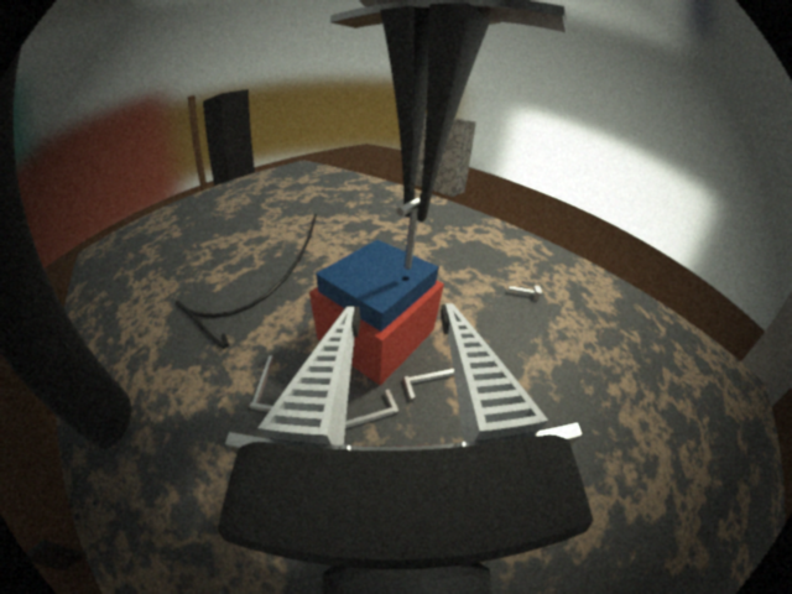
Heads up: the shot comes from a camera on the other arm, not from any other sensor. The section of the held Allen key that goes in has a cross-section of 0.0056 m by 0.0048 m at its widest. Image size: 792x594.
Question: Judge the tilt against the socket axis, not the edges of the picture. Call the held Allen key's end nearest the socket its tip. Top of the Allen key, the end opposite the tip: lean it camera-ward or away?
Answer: Away
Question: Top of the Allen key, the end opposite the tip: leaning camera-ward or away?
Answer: Camera-ward
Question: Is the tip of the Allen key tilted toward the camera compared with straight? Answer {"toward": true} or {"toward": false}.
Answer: {"toward": false}
